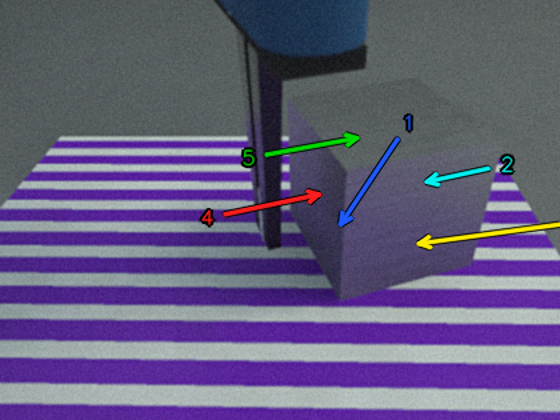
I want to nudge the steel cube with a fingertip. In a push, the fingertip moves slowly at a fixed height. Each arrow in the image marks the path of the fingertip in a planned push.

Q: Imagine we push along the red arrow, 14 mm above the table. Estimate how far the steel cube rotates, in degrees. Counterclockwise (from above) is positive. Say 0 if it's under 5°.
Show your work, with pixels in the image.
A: The push goes from [225, 214] to [319, 194].
In the image, it goes mostly right.
The center of mass is at [380, 181]. Projected to the push's height, it's at [377, 212].
The push's line passes above the center of mass.
Pushing right, above the center of mass, turns it clockwise.
Answer: -7
